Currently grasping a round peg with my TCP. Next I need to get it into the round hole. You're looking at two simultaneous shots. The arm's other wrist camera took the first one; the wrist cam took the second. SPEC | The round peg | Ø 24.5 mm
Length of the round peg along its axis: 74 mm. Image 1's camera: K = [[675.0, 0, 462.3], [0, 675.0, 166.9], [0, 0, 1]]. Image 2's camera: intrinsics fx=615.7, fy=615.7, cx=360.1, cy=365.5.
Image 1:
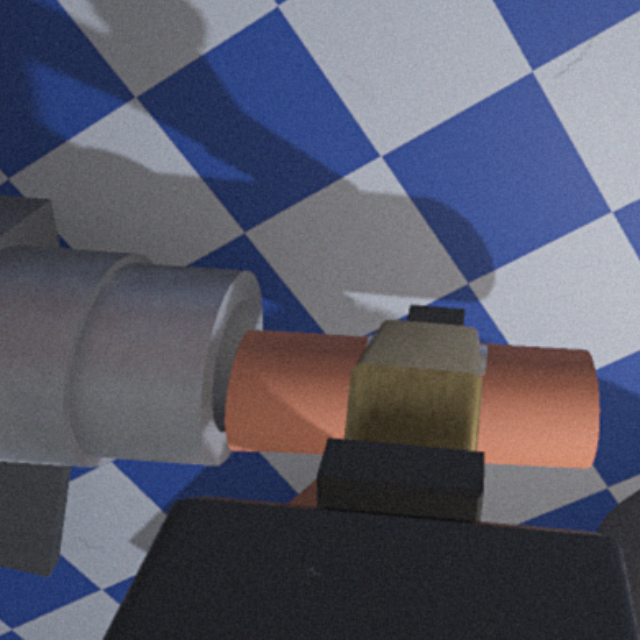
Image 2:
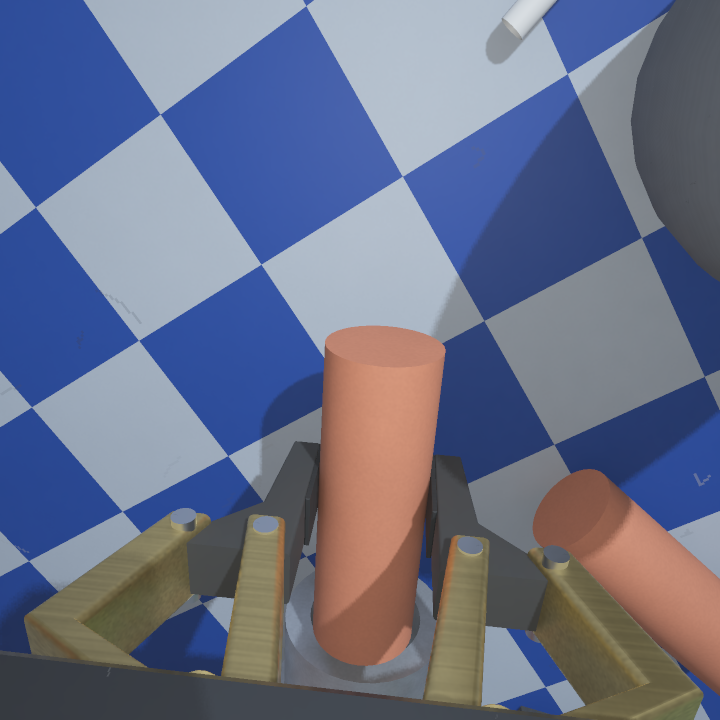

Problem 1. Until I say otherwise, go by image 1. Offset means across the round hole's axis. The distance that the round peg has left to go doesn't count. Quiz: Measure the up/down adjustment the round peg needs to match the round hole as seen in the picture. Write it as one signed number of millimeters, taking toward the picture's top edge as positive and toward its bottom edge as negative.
+4.8 mm
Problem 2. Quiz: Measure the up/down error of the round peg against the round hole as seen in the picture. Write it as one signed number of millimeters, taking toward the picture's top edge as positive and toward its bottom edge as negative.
-4.8 mm
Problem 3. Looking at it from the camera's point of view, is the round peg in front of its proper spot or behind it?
front
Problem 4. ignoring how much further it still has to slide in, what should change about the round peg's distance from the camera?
make it farther
